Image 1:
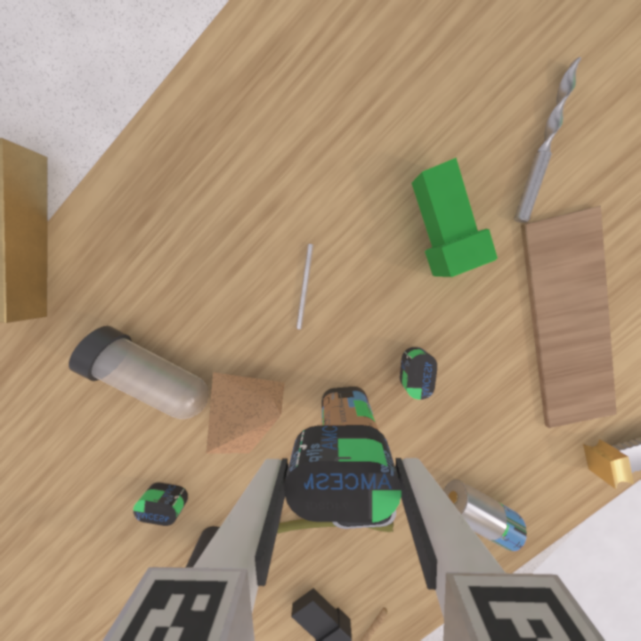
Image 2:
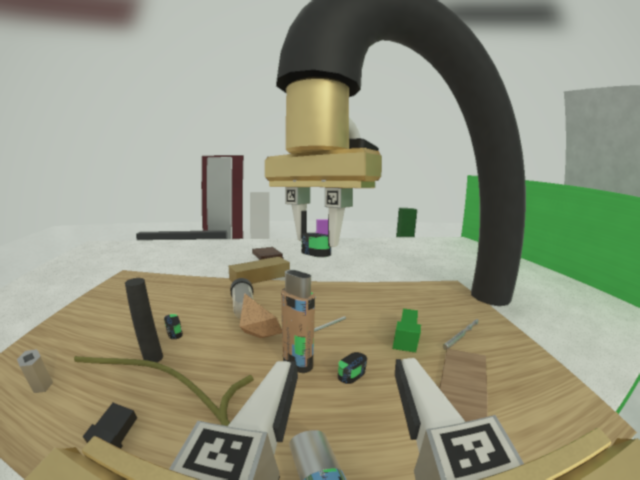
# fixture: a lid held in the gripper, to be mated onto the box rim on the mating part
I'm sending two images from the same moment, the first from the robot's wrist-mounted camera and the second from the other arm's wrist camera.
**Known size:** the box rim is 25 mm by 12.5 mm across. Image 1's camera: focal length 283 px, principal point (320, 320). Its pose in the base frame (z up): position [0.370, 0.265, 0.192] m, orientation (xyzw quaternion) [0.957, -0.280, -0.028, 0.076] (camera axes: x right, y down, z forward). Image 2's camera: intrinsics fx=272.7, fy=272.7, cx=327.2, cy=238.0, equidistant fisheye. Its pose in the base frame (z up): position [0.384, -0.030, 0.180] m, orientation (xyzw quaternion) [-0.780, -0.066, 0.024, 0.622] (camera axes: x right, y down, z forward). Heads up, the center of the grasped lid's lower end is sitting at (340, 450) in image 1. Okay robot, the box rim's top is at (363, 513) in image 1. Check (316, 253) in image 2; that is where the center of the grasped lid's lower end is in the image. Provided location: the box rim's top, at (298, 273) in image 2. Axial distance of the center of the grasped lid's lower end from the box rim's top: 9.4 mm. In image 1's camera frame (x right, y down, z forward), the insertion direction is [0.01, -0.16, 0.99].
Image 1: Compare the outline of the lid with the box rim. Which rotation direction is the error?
Clockwise
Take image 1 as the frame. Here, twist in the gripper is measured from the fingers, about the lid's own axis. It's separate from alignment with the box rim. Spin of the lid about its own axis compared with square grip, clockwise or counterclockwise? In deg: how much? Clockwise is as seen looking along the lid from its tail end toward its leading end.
0.0°
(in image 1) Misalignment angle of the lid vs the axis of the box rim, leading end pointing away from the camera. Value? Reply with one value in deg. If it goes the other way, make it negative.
-0.5
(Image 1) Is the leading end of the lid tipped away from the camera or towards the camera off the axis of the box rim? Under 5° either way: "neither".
neither
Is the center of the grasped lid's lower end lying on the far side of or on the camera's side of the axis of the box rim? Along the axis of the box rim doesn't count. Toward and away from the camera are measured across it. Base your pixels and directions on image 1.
camera's side
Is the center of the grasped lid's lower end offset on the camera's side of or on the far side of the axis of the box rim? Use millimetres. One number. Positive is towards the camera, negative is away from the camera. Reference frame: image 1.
+33.5
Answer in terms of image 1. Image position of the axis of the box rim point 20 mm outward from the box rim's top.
(372, 567)
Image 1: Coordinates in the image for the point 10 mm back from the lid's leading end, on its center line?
(341, 471)
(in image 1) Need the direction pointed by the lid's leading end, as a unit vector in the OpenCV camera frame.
[0.05, -0.18, 0.98]
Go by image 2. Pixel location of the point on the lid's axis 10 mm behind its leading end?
(316, 243)
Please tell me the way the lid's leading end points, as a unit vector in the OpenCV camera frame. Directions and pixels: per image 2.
[-0.01, 0.98, 0.21]
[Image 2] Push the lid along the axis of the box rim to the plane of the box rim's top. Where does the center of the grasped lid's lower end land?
(315, 263)
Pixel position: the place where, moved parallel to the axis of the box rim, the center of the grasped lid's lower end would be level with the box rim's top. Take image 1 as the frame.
(339, 434)
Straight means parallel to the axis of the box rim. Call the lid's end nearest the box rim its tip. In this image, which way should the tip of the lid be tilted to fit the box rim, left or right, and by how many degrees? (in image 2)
Left, 2.2 degrees
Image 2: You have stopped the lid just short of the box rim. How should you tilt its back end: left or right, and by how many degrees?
Right, 2.2°
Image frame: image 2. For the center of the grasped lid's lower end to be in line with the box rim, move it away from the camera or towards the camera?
towards
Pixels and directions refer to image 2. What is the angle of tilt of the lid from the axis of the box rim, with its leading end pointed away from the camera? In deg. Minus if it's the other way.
-1.0
